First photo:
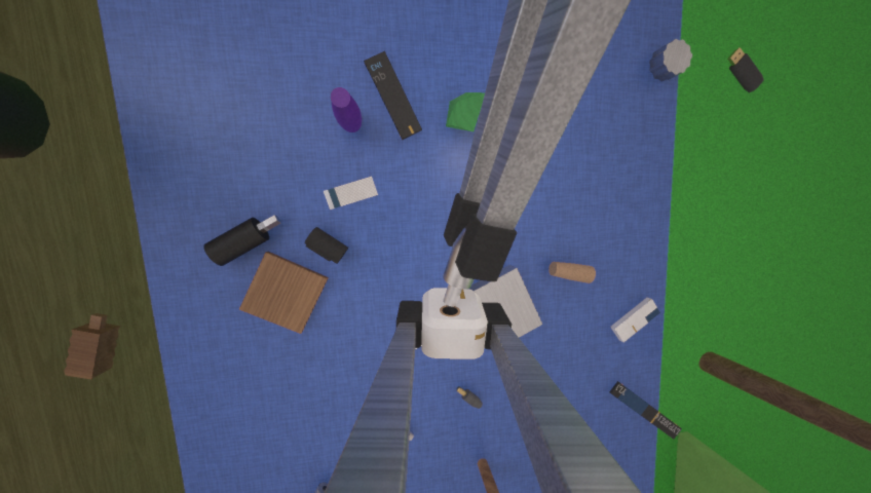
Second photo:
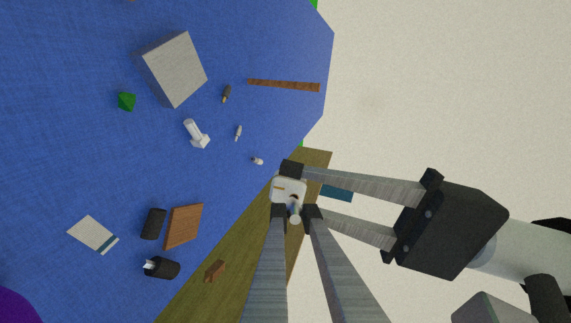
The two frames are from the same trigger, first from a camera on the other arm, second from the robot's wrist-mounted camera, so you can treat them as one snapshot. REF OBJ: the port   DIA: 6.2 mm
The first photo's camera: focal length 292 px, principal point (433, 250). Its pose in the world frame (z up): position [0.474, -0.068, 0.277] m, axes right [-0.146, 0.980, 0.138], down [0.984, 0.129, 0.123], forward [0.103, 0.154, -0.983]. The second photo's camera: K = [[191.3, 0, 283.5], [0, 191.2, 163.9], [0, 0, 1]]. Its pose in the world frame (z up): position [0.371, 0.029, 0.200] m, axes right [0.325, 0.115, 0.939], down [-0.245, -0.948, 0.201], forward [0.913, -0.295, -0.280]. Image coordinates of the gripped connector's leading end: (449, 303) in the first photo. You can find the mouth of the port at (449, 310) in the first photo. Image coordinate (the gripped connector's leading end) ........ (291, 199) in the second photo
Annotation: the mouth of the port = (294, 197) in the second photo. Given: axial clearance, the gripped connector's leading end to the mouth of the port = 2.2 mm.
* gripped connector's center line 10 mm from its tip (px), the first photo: (456, 282)
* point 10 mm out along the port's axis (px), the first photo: (451, 287)
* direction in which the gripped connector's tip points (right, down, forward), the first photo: [-0.26, 0.87, 0.42]
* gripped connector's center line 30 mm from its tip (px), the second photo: (295, 218)
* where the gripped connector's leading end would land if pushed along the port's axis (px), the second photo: (292, 197)
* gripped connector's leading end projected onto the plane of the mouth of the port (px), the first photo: (448, 308)
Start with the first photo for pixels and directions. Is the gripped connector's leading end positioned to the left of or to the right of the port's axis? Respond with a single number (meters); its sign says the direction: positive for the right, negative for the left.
-0.0005
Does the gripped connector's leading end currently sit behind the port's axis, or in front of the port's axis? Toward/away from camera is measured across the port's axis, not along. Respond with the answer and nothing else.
behind
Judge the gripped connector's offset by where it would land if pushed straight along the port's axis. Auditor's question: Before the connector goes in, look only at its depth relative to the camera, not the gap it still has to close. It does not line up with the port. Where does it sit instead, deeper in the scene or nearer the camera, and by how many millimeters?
Deeper in the scene, 1.6 mm
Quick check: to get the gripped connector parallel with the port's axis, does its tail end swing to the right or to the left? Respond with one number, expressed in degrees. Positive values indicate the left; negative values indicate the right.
+13
